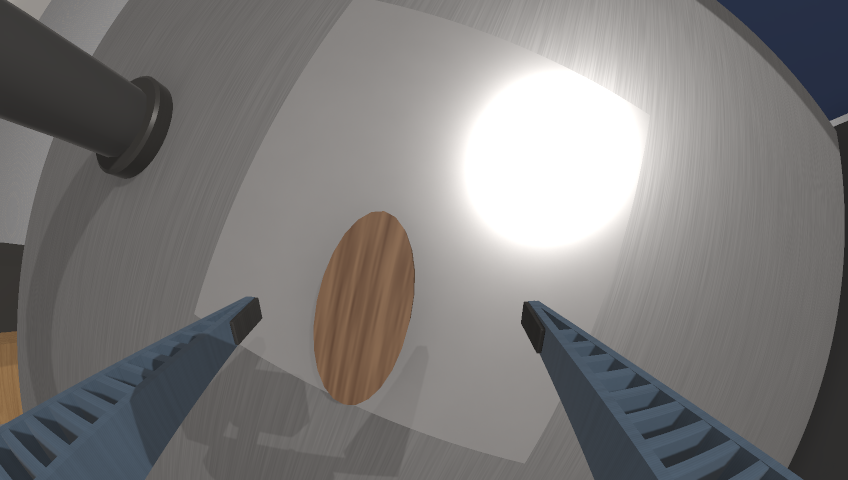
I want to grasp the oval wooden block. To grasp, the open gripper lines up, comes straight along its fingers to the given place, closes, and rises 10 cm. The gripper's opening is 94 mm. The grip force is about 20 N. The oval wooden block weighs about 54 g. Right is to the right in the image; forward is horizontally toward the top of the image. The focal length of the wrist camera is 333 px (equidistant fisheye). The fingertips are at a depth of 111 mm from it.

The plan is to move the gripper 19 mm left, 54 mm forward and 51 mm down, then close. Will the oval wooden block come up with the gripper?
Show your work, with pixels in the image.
Open fingertips: [277, 195] and [454, 192]
Their height above the table: 31 mm
Way in: clear.
Between the pads: nothing. They close 25 mm to the side of it.
Answer: No

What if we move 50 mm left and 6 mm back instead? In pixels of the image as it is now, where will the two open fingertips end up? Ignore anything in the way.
[166, 312] and [376, 331]

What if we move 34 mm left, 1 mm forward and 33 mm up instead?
[133, 305] and [424, 330]

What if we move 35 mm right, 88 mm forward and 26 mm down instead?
[369, 110] and [565, 117]

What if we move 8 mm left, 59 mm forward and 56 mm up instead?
[159, 88] and [548, 57]
